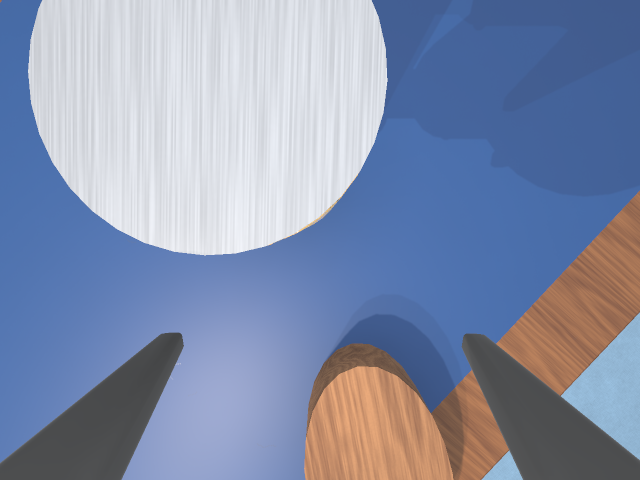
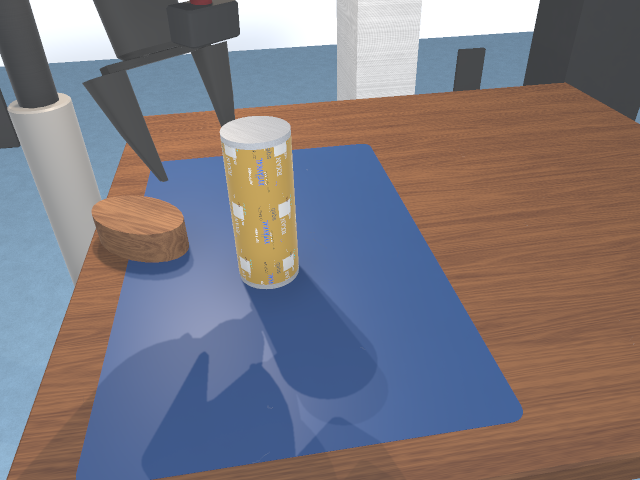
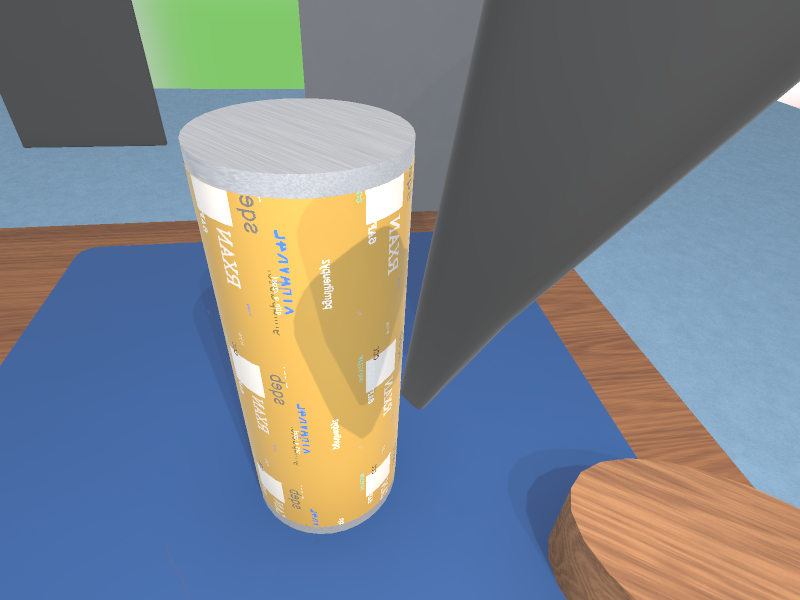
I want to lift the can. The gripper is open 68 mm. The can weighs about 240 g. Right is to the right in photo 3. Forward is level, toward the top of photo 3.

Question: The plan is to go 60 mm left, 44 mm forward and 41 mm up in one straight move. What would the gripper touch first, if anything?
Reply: The can
